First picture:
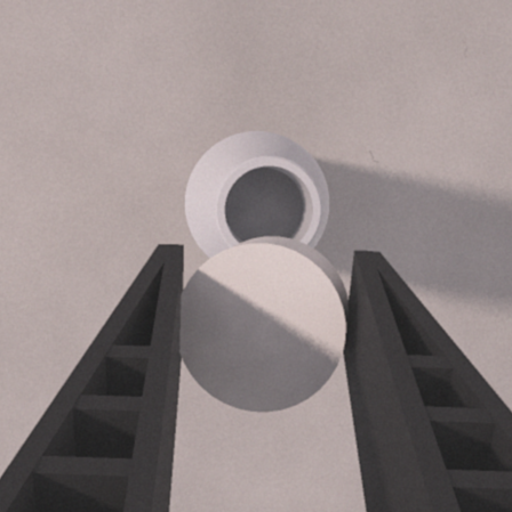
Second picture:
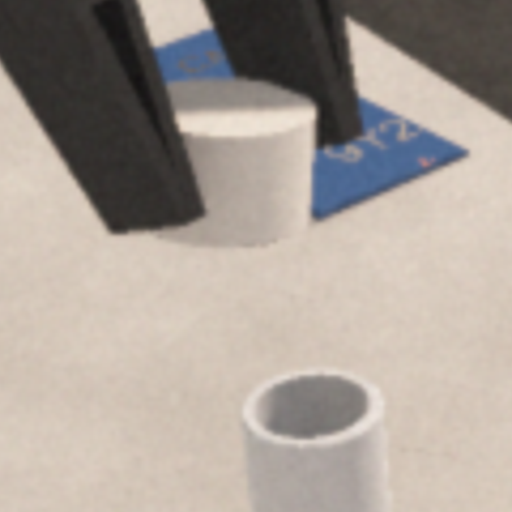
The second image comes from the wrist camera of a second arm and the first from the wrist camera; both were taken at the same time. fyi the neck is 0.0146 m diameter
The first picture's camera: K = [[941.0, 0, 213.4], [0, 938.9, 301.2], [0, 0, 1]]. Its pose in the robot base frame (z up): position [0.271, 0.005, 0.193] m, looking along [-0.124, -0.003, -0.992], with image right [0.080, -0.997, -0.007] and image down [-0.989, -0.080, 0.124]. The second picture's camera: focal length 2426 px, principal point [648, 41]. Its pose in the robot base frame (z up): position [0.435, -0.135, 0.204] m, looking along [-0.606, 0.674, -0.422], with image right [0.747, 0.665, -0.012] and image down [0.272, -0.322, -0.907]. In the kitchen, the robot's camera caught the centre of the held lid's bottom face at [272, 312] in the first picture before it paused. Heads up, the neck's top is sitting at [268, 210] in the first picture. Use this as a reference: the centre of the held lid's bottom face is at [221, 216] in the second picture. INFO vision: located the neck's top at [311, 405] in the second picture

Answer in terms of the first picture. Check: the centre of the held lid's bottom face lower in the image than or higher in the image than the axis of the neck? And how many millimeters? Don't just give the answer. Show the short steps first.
Leading end at [272, 312], neck at [268, 210]
Gap along the axis ≈ 18.3 mm
Pushed straight on, it lands at [265, 294]
Its miss has a component of 84.4 px toward the bottom of the picture
Scale that way ≈ 7.35 px/mm
Offset = 84.4 / 7.35 = 11.5 mm
=> lower, 11.5 mm
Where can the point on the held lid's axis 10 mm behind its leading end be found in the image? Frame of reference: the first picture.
[261, 325]
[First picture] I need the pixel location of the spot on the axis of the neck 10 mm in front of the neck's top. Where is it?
[272, 212]
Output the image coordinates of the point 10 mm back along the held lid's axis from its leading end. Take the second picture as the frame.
[224, 124]
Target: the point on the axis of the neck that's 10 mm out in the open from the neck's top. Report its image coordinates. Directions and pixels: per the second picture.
[304, 322]
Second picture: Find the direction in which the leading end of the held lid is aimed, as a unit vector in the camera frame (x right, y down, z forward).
[-0.09, 0.95, 0.29]
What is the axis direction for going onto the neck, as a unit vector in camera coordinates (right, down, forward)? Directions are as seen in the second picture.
[0.01, 0.91, 0.42]
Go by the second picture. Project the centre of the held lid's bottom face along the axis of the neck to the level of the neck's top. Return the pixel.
[236, 368]
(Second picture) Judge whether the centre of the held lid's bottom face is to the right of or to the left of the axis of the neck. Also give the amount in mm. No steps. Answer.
left, 7.4 mm
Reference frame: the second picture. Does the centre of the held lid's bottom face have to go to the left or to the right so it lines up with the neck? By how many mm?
right, 7.4 mm
